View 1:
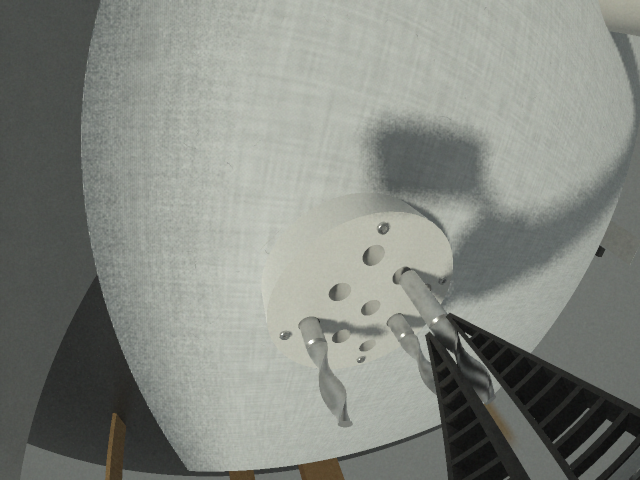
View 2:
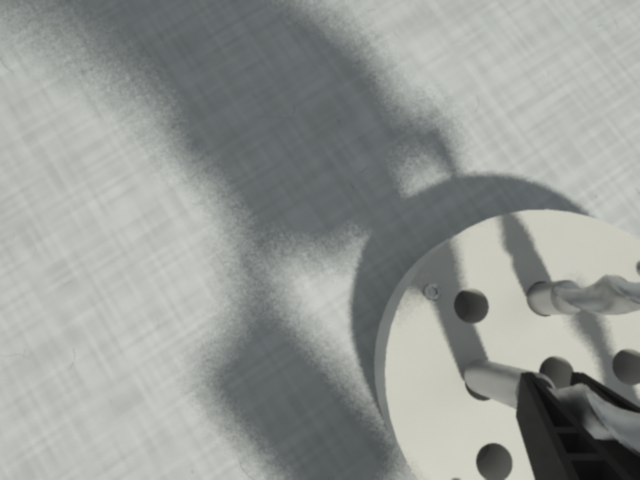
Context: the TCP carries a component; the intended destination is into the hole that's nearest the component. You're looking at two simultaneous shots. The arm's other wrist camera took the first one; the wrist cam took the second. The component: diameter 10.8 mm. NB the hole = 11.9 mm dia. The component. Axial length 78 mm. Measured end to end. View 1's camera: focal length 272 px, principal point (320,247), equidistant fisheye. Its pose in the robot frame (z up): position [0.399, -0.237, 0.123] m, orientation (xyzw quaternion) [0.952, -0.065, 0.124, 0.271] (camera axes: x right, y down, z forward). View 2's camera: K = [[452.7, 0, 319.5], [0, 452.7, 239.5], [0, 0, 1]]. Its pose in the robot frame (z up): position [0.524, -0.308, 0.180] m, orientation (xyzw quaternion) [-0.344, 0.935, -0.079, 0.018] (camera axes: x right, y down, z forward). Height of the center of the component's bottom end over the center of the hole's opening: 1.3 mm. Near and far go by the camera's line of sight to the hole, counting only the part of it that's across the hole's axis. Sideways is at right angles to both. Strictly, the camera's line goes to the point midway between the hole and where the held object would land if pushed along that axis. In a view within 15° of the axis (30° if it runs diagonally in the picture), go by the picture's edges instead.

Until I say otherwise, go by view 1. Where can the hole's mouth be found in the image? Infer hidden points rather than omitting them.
(401,275)
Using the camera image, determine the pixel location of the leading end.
(406,277)
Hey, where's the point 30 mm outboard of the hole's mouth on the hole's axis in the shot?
(432,312)
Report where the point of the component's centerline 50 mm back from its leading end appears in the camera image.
(456,347)
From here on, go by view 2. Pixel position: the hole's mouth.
(482,382)
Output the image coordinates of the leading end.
(479,375)
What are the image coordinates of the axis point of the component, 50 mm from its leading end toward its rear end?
(575,407)
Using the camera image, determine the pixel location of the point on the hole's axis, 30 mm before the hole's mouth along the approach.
(524,399)
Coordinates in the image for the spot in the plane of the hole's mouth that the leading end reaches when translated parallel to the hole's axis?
(477,375)
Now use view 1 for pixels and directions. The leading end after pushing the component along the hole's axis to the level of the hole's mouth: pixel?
(405,275)
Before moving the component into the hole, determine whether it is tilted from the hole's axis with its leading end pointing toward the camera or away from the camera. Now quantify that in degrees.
0 degrees
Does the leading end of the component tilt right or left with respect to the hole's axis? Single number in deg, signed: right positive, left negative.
3
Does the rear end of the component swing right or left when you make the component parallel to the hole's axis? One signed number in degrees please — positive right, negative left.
3
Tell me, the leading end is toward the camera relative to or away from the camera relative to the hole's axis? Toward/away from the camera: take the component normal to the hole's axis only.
away
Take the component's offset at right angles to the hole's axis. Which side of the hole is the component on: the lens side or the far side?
the far side
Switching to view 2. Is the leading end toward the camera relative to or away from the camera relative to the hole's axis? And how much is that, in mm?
toward, 2.1 mm
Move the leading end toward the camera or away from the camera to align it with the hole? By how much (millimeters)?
away, 2.1 mm
